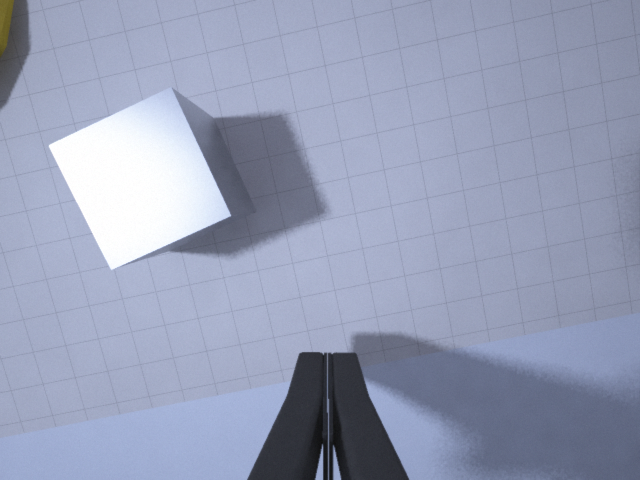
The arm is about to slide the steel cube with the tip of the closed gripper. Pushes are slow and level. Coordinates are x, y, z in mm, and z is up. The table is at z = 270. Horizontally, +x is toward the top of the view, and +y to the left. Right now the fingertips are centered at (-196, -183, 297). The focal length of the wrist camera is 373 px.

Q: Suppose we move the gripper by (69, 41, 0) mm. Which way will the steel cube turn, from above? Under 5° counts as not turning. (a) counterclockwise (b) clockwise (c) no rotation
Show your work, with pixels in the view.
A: The push goes from (327, 375) to (212, 187).
In the view, it goes mostly up.
The center of mass is at (169, 183). Projected to the push's height, it's at (162, 183).
The push's line passes right of the center of mass.
Pushing up, right of the center of mass, turns it counterclockwise.
Answer: a

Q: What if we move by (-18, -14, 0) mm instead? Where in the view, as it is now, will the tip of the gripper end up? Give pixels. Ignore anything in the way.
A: (365, 423)

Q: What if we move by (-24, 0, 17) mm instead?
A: (327, 469)

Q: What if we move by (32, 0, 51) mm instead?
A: (328, 346)

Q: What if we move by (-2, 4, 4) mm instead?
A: (316, 386)

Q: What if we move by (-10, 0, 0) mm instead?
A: (327, 402)

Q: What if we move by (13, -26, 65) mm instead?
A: (463, 472)
